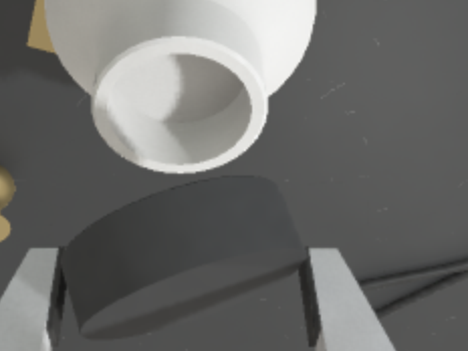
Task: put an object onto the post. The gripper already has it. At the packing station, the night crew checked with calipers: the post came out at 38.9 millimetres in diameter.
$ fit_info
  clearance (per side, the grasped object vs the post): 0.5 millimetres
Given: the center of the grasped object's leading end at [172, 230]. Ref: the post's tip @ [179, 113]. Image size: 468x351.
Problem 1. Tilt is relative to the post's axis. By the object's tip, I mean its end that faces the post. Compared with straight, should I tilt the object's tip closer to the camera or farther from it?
Farther from the camera.
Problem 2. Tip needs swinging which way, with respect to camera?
Away from the camera.
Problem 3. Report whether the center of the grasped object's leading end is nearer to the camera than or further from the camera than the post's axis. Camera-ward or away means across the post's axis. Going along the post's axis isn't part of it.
Further
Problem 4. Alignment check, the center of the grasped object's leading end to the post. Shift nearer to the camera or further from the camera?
Nearer
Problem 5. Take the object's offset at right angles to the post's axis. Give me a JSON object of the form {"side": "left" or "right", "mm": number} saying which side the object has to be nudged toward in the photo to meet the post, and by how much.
{"side": "right", "mm": 1}
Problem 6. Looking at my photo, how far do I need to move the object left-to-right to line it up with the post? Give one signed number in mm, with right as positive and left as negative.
+1 mm
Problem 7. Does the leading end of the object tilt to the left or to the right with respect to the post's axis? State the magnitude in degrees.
19 deg left
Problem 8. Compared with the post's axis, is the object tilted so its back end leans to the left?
No
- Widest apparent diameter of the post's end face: 169 px
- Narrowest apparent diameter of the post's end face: 130 px
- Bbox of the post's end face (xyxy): [95, 42, 264, 172]
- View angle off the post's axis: 40 deg
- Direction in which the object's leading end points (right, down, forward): [-0.32, -0.89, 0.33]
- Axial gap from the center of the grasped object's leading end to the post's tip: 33 mm
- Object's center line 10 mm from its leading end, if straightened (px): [171, 273]
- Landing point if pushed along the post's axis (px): [173, 116]
